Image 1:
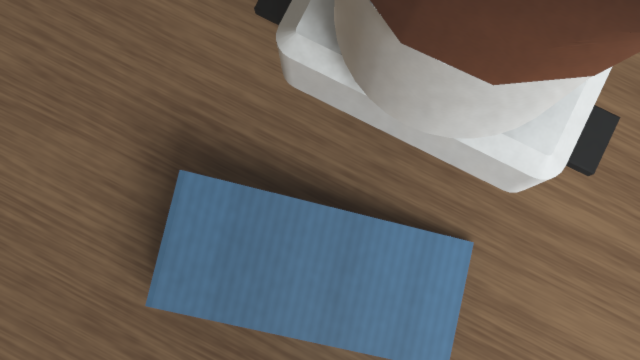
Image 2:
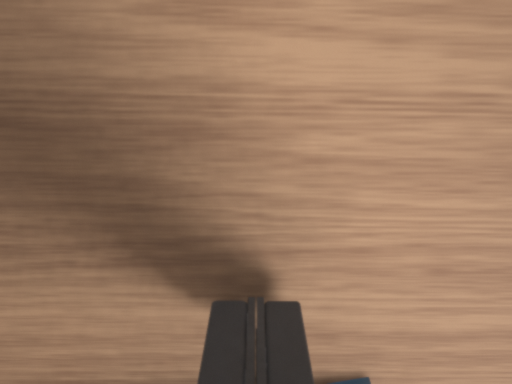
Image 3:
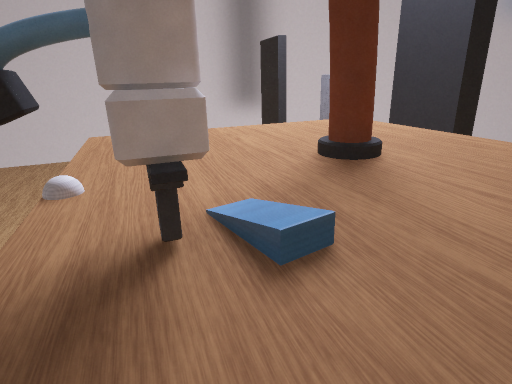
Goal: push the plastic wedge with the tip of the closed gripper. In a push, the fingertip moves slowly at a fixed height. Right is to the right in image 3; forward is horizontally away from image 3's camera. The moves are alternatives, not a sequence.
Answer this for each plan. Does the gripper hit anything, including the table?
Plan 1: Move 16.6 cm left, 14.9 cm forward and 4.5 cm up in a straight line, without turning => No
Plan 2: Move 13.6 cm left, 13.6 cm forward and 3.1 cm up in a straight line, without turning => No
